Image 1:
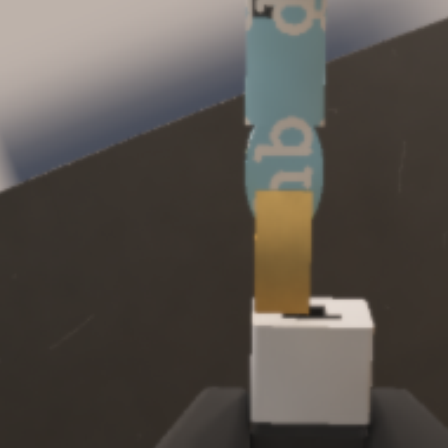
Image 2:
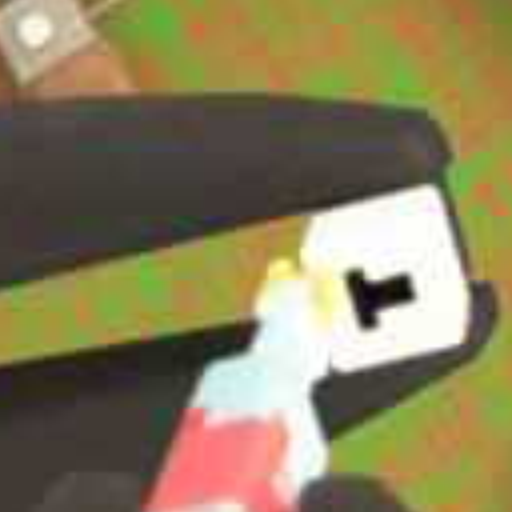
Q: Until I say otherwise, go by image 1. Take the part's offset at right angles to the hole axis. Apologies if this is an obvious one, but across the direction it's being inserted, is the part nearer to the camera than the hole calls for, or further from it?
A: nearer
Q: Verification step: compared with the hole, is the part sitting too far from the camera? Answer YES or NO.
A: NO
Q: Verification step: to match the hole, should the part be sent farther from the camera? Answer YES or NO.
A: YES
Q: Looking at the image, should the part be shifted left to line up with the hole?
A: No
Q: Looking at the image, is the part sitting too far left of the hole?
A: Yes
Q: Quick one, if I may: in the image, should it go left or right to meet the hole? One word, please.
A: right
